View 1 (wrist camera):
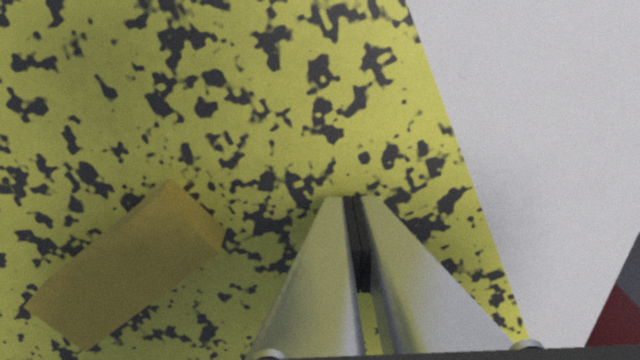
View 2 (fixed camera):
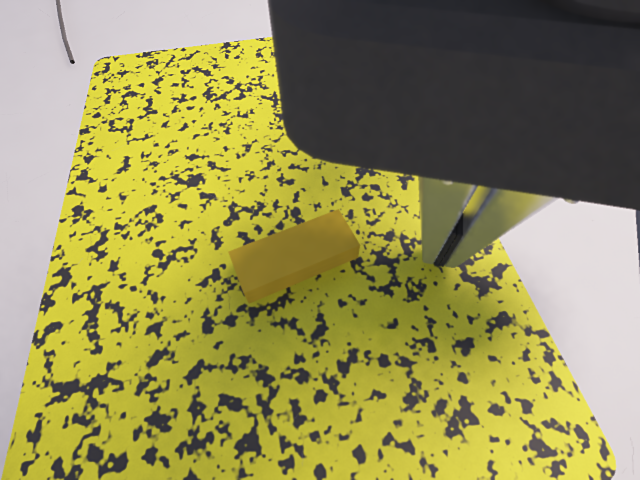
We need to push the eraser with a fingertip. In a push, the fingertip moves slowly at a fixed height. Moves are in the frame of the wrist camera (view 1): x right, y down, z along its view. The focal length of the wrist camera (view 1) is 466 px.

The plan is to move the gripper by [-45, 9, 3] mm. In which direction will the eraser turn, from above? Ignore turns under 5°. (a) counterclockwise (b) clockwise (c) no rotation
c

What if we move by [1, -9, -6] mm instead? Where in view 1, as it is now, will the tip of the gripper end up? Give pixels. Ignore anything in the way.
[354, 185]

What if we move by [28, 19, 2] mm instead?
[443, 277]

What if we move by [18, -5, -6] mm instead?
[415, 198]

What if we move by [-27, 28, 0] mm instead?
[259, 307]
